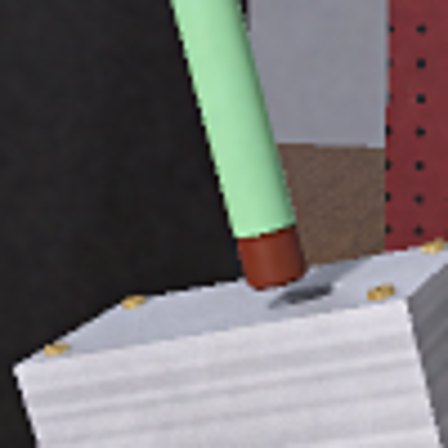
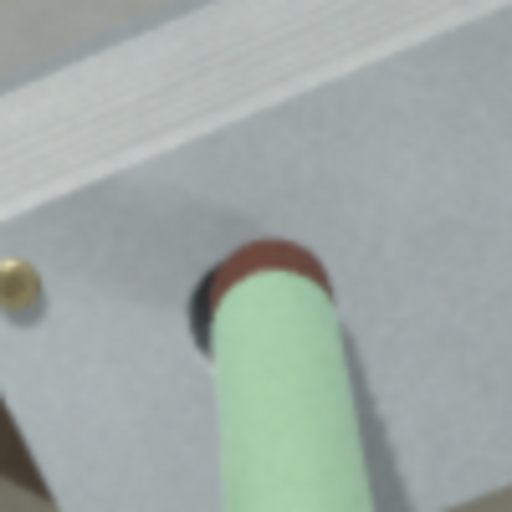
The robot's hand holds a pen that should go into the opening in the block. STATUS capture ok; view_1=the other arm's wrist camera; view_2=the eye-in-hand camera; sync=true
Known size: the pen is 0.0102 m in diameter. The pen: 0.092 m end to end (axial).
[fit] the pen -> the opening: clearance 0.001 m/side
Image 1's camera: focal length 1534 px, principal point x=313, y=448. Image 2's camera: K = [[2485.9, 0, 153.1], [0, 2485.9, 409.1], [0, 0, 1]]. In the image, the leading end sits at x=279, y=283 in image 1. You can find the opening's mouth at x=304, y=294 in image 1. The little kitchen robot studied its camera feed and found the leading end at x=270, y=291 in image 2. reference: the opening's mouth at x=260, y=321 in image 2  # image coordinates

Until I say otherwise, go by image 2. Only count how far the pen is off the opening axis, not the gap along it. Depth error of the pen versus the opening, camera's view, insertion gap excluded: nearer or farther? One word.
nearer
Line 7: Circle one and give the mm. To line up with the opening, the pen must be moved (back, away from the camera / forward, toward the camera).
Back, away from the camera, 3.9 mm
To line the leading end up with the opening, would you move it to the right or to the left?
left
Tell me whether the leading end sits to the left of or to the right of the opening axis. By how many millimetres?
right, 1.2 mm
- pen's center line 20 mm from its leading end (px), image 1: x=248, y=162
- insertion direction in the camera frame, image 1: [0.25, 0.93, 0.28]
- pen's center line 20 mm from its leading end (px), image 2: x=281, y=381
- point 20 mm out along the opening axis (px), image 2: x=269, y=412
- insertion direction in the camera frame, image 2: [0.00, -0.39, 0.92]
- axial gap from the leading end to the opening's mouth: 3.3 mm
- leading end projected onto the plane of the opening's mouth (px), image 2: x=269, y=277
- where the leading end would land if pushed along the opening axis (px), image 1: x=284, y=302
